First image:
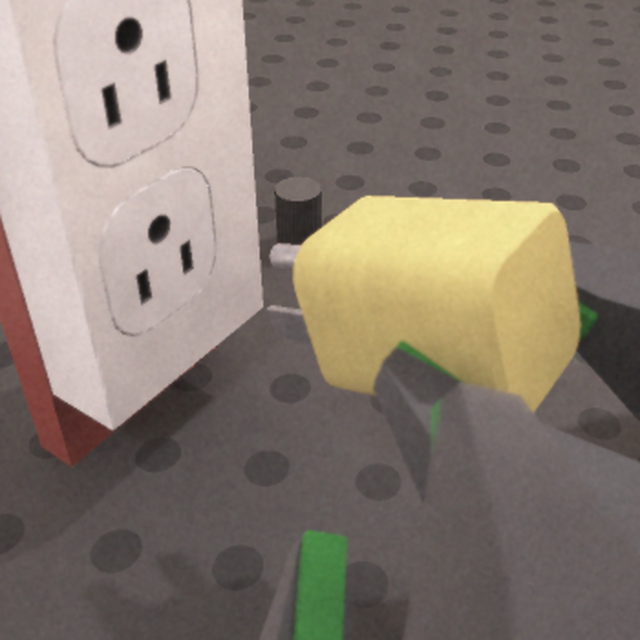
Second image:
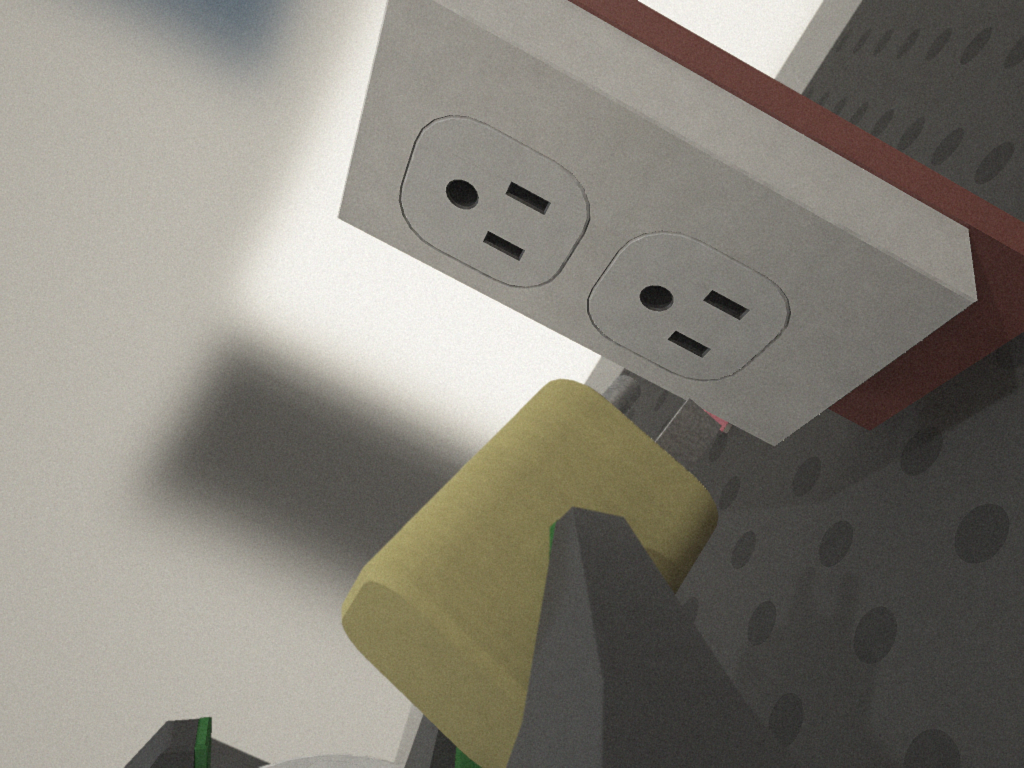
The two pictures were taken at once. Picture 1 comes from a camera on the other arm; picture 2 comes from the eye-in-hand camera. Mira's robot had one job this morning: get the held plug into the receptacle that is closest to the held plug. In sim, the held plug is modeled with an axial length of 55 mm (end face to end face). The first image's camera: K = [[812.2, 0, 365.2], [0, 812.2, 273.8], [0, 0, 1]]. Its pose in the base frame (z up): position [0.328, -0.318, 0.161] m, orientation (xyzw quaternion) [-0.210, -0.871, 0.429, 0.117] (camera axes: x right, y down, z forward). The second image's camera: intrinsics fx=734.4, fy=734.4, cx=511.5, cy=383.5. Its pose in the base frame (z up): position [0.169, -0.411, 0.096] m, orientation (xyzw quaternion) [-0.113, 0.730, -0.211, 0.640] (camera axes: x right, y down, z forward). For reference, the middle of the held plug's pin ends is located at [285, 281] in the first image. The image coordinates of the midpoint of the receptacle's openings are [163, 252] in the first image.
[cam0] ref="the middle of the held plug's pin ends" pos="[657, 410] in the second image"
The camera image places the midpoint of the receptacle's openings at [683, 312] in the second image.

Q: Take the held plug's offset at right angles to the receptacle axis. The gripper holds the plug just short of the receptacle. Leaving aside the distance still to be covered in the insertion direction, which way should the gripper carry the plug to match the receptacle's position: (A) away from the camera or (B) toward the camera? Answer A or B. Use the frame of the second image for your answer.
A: A

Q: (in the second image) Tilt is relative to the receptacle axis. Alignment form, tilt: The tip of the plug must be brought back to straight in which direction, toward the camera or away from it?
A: The tip must be brought back 5.8° toward the camera.

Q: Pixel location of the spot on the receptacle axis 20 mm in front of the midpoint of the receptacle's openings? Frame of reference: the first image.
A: [236, 286]

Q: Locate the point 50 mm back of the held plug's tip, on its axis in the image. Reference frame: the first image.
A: [513, 311]

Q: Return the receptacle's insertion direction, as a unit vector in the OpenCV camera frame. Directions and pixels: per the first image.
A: [-0.84, -0.35, 0.43]

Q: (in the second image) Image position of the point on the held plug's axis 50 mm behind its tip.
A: [463, 653]

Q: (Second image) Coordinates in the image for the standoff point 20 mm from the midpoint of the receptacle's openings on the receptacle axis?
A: [664, 390]

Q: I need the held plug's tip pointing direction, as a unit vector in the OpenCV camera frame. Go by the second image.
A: [0.58, -0.56, 0.60]

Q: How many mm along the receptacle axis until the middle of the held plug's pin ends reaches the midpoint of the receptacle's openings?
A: 29 mm

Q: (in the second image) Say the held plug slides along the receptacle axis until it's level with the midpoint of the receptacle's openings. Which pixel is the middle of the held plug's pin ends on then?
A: [686, 292]

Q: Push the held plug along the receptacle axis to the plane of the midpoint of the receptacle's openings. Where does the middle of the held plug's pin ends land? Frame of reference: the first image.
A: [177, 233]

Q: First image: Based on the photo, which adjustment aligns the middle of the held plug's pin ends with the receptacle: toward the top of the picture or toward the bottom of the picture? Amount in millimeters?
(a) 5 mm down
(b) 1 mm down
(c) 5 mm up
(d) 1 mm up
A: a

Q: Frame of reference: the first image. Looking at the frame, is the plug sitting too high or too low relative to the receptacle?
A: Too high
